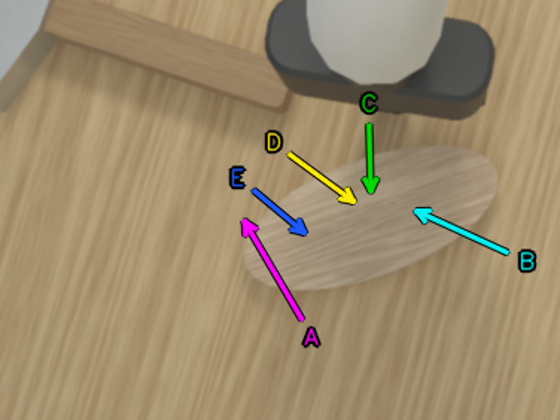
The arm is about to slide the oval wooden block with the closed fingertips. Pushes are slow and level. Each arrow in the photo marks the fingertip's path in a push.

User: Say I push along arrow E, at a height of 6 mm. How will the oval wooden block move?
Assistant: It slides, and turns counterclockwise by about 15° (seen from above).
